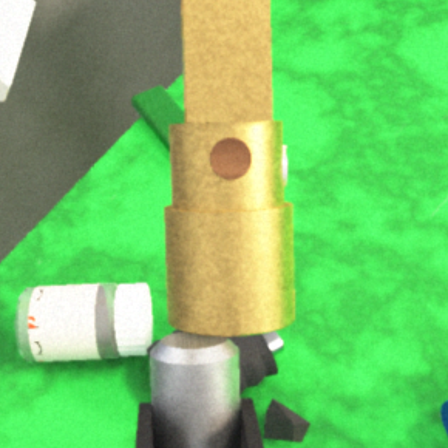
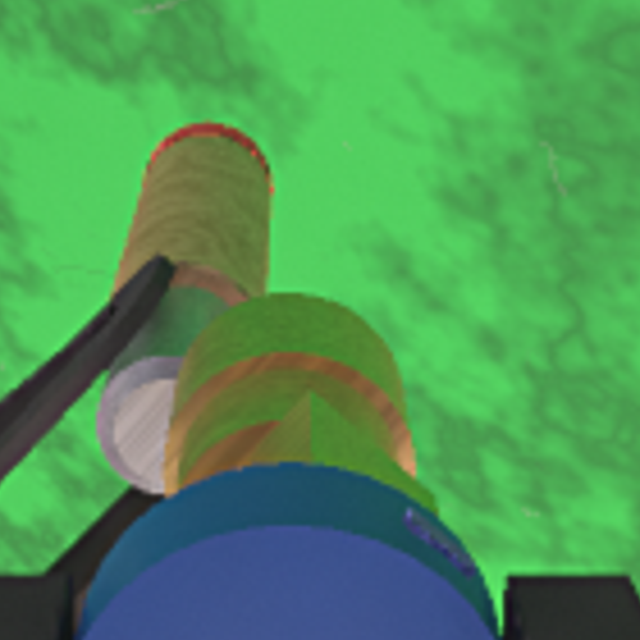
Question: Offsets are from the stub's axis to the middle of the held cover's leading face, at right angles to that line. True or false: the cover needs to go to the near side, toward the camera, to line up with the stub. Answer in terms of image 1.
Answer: True

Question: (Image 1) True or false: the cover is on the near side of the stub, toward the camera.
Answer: False

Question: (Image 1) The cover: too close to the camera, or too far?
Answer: Too far

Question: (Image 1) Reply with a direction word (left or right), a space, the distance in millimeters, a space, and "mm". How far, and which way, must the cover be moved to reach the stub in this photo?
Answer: left 7.0 mm

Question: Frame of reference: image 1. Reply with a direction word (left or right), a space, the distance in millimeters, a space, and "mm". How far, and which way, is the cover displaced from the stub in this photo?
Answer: right 7.0 mm
